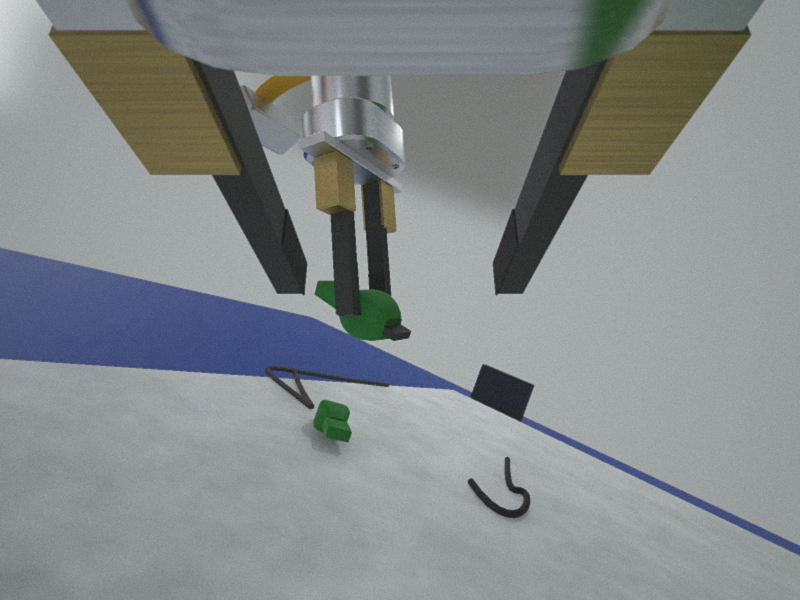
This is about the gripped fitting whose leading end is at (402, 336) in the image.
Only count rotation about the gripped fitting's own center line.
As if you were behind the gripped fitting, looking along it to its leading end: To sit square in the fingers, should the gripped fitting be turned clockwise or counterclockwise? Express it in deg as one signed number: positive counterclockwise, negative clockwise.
14
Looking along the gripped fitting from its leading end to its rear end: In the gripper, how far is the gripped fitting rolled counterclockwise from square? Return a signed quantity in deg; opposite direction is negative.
14
